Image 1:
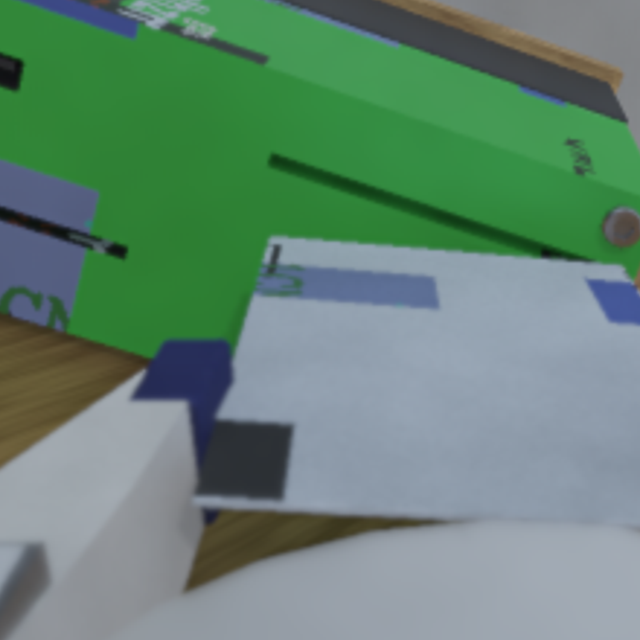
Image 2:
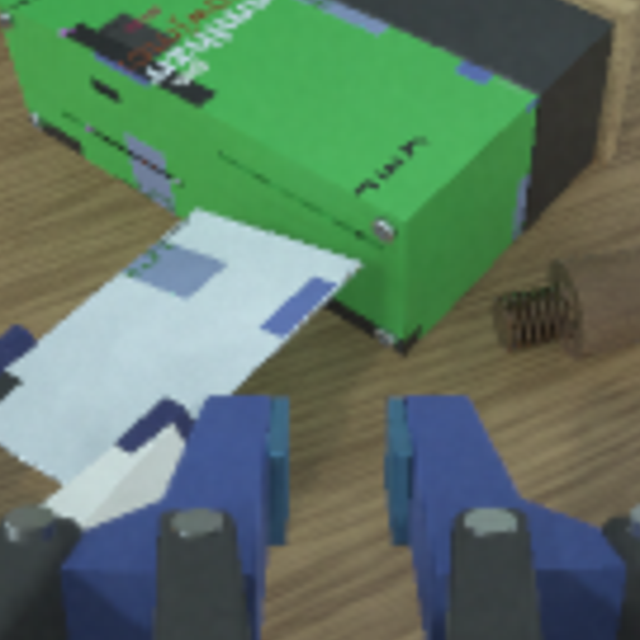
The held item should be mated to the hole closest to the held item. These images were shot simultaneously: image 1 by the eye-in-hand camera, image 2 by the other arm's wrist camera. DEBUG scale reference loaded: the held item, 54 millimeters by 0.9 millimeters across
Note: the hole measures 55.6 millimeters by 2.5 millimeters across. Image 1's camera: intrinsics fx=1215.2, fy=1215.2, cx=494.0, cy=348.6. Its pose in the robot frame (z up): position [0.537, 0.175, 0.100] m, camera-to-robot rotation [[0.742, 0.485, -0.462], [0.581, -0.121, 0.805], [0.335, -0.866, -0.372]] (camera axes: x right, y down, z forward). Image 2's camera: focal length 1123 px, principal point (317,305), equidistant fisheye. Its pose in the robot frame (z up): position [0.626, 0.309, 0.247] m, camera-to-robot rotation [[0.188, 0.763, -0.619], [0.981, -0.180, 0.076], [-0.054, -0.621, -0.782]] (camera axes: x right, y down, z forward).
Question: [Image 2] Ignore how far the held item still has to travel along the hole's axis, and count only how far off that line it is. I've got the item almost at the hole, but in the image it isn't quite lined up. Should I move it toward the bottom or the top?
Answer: top
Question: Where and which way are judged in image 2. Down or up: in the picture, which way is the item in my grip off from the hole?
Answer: down
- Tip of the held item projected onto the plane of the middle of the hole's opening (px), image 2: (305,208)
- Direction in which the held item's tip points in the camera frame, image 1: [-0.10, -0.34, 0.93]
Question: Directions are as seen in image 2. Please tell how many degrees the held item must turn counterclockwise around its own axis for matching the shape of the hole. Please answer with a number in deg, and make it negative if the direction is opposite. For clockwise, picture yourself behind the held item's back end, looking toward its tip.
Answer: -13
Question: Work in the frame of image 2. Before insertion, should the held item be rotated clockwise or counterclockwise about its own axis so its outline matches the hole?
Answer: Clockwise
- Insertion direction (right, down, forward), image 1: [-0.01, -0.40, 0.92]
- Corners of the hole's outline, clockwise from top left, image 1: (270,151), (599,262), (593,275), (266,166)
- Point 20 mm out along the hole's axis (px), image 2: (243,245)
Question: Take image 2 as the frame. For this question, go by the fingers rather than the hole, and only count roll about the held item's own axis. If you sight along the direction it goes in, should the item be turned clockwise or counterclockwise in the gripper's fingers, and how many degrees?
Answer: Counterclockwise, 8 degrees
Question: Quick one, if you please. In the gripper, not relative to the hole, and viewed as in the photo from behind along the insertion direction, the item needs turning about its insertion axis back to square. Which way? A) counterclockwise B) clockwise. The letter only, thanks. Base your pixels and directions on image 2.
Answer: A
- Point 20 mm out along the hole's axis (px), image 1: (431,256)
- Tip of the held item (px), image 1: (449,253)
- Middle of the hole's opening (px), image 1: (435,215)
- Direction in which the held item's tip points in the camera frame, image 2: [0.60, -0.59, 0.54]
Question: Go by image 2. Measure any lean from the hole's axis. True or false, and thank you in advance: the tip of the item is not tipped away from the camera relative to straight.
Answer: False
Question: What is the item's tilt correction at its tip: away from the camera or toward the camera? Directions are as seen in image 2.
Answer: The tip needs 6° toward the camera.
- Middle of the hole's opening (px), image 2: (296,198)
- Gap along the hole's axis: 11.8 mm
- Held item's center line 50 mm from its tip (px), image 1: (475,371)
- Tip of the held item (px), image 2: (275,235)
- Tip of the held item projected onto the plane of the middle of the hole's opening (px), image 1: (450,230)
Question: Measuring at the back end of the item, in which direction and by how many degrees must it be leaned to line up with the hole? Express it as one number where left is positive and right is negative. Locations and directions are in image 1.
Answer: +4°
